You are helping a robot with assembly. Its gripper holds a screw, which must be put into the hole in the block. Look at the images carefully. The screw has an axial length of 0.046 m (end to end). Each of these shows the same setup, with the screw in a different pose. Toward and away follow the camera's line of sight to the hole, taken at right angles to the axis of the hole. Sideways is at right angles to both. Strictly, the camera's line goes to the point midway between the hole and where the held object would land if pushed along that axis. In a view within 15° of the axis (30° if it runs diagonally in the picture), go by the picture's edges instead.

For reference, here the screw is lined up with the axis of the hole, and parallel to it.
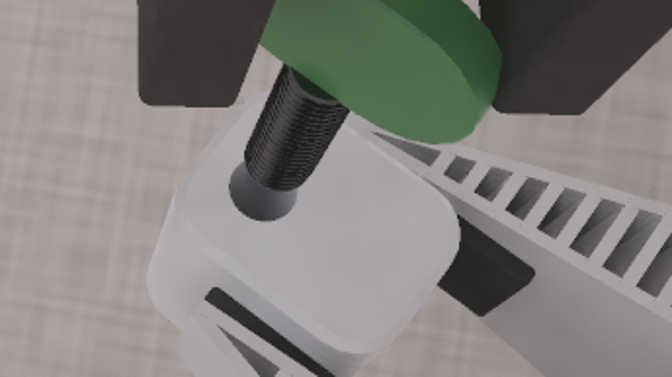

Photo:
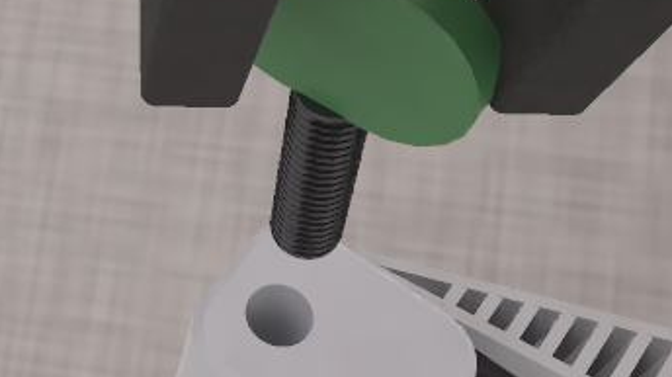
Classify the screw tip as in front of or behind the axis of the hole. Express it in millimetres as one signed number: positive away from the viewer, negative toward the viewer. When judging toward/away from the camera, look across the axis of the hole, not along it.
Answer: 1.6
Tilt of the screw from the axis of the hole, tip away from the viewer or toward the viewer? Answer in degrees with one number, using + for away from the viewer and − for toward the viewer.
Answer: -1
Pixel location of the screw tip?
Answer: (305, 229)
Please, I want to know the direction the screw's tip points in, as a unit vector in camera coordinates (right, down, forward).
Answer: [0.07, 0.57, 0.82]

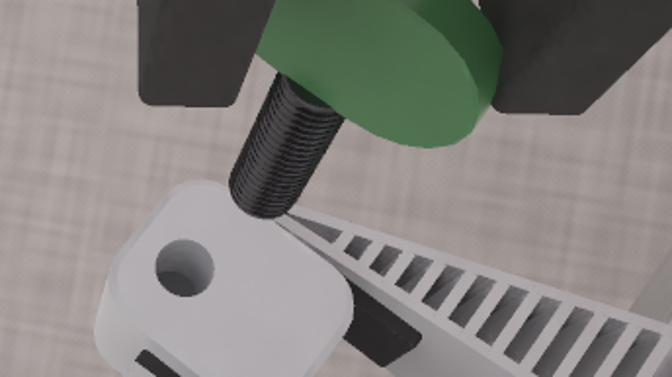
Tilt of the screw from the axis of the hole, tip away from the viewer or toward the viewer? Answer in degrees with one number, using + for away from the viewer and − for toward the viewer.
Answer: -7
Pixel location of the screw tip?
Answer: (262, 188)
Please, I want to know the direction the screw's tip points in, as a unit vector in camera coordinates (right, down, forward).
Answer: [-0.06, 0.45, 0.89]

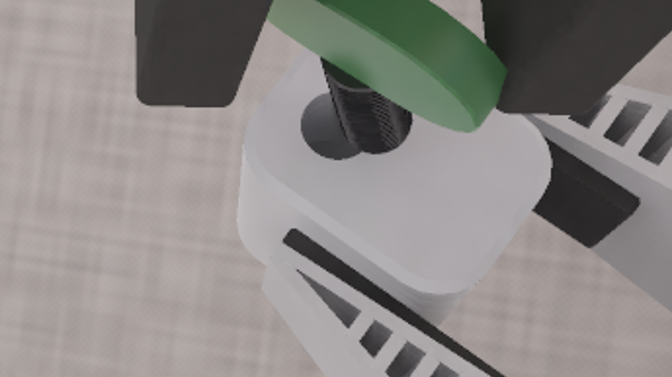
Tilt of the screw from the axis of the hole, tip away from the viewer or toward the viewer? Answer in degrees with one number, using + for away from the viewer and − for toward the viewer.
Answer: 7
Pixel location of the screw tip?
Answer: (376, 121)
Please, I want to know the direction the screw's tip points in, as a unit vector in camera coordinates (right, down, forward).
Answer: [0.29, 0.24, 0.93]

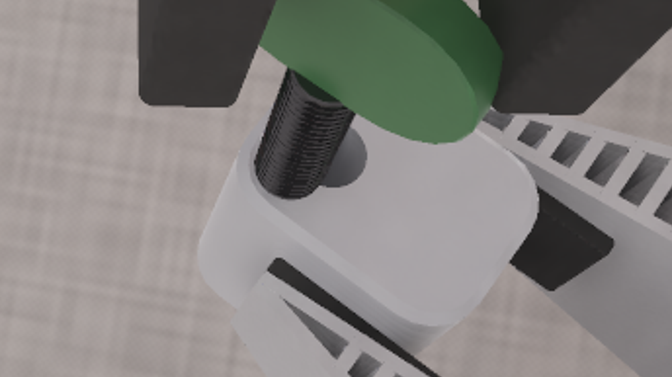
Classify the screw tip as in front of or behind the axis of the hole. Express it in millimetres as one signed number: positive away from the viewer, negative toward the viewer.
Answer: -4.3
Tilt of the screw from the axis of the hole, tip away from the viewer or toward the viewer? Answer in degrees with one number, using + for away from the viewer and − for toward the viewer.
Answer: 0
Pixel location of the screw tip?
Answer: (288, 168)
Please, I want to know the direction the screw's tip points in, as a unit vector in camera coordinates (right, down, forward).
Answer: [0.02, 0.39, 0.92]

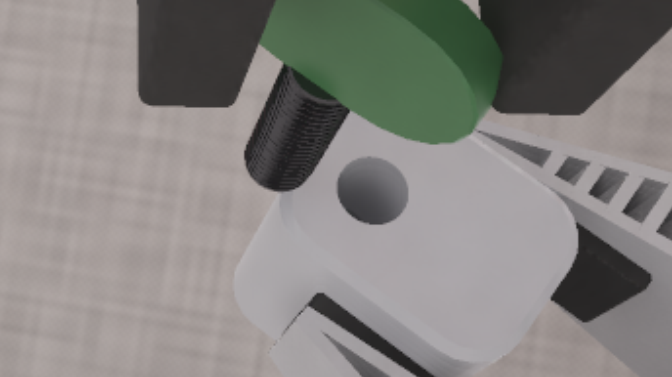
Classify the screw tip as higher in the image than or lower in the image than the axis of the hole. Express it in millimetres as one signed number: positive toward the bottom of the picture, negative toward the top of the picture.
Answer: -2.4
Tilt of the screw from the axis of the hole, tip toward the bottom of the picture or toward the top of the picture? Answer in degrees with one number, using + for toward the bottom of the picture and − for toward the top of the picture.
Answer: 0
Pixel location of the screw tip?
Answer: (278, 160)
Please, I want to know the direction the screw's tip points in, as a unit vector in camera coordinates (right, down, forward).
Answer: [-0.01, 0.36, 0.93]

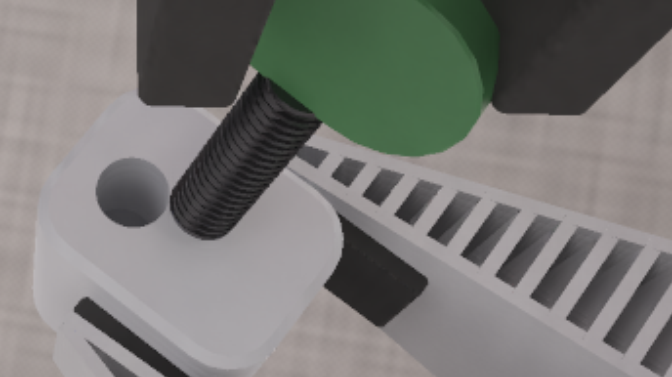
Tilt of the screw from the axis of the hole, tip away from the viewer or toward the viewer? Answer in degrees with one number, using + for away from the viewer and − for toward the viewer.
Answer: -14
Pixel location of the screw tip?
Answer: (201, 209)
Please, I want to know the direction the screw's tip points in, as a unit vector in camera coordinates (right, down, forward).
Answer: [-0.25, 0.51, 0.82]

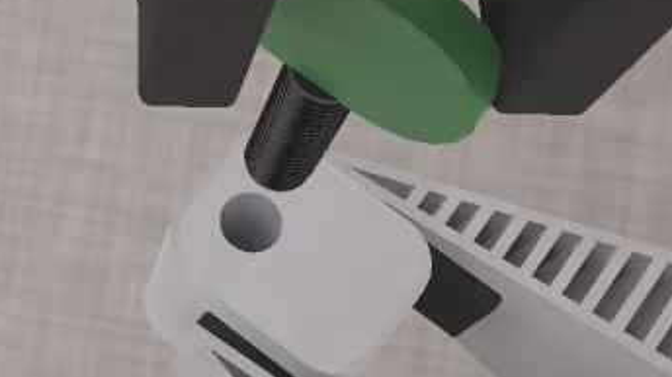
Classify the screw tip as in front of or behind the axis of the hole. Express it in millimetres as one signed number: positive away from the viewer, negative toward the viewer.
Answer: -1.1
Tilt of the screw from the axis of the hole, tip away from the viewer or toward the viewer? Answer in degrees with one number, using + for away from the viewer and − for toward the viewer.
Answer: 0
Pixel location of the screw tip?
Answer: (278, 160)
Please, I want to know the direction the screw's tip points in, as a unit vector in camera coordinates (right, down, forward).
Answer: [-0.01, 0.36, 0.93]
